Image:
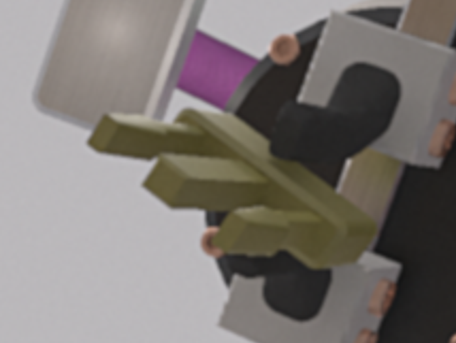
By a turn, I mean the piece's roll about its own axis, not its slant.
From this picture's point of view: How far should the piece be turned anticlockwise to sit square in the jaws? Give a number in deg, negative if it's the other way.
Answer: 14.6
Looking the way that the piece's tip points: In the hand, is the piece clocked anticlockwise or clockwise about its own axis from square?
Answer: anticlockwise
